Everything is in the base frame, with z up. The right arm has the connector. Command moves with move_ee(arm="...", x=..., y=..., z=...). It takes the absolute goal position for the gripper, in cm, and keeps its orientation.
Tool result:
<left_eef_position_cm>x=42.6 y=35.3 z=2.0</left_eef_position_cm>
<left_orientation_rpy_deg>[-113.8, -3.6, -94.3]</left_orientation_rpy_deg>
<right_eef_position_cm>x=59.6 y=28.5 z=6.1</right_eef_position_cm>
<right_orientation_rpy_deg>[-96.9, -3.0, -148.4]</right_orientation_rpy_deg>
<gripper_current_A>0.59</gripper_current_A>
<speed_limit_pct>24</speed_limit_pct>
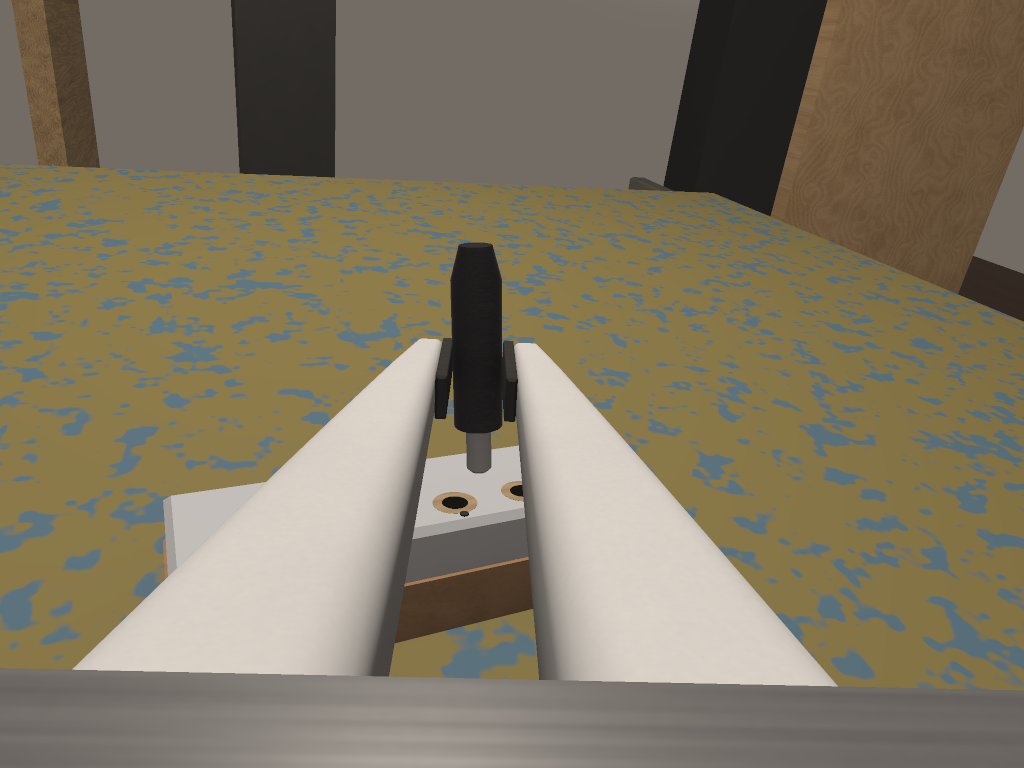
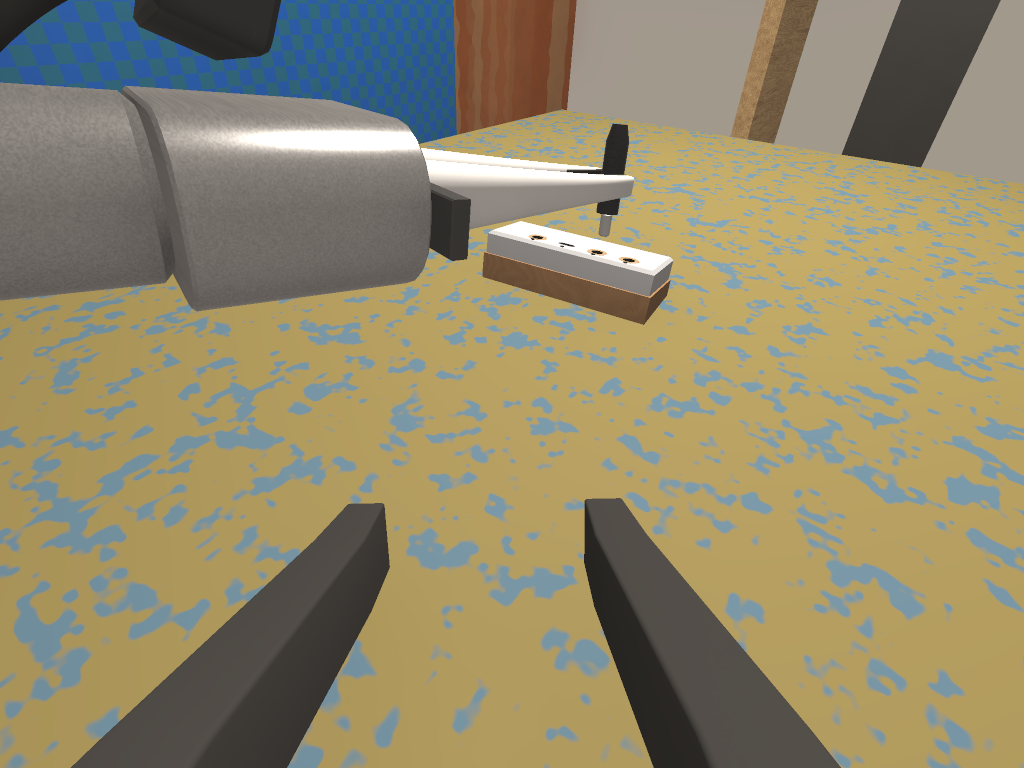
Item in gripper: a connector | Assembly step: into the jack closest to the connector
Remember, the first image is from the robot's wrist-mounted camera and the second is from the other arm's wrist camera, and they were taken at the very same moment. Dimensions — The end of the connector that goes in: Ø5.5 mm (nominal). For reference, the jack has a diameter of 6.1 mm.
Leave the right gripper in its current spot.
move_ee(arm="right", x=59.6, y=28.5, z=6.1)
